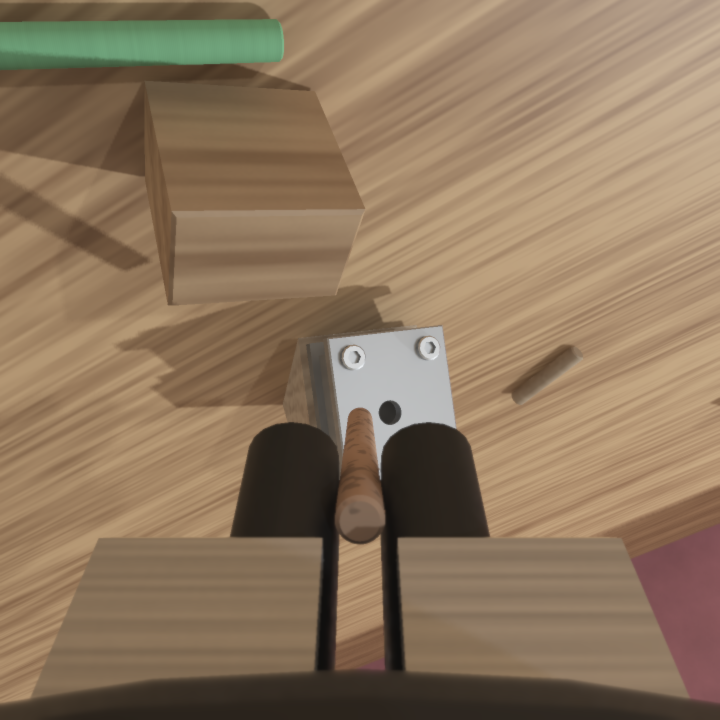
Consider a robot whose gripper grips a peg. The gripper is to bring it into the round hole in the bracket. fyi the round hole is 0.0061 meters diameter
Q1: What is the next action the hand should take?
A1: Swing the peg's back end 8.0° up in the image and 19.3° away from the camera, pivoting on its tip. Shift the peg 1.9 mm up in the image and 14.5 mm away from the camera. Then slide it straight in.
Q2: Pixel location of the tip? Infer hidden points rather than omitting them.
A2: x=360, y=419
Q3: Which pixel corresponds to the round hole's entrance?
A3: x=390, y=412
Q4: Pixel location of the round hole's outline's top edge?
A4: x=390, y=400
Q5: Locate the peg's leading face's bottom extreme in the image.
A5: x=359, y=429
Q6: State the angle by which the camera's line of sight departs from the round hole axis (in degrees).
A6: 22.3
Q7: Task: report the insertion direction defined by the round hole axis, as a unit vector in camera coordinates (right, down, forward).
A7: [-0.34, 0.06, 0.94]
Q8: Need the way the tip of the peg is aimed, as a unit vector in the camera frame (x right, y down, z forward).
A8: [0.00, -0.06, 1.00]
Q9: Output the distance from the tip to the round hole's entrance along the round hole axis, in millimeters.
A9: 18.7
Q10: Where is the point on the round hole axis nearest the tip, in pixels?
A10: x=422, y=413
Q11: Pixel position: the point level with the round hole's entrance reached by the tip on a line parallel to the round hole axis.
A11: x=333, y=417
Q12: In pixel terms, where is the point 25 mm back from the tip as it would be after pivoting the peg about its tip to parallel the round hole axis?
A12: x=408, y=422
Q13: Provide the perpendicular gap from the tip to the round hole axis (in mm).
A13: 14.6
